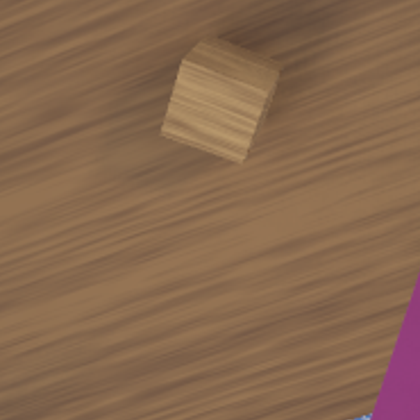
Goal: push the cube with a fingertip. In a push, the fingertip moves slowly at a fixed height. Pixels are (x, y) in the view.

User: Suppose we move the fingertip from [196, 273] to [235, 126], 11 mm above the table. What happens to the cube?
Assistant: It slides, and turns counterclockwise by about 20° (seen from above).
